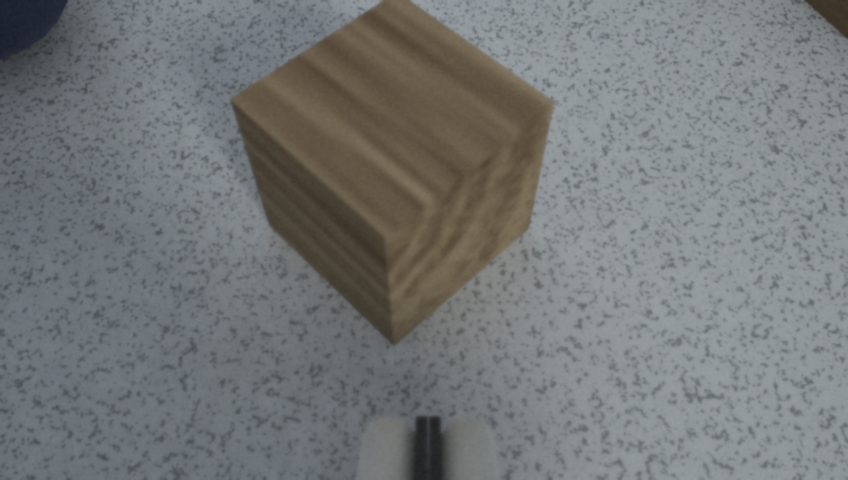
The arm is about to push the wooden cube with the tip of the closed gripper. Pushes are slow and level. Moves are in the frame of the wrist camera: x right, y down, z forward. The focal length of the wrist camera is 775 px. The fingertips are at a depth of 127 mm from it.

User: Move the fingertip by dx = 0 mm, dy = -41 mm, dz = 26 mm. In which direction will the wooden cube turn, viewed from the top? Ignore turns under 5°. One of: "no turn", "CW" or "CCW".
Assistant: no turn
